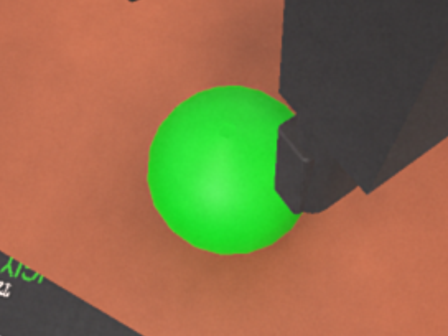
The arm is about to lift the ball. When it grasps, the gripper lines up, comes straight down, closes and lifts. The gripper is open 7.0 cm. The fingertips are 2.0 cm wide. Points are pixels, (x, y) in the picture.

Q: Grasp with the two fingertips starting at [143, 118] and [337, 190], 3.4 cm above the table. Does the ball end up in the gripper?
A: Yes
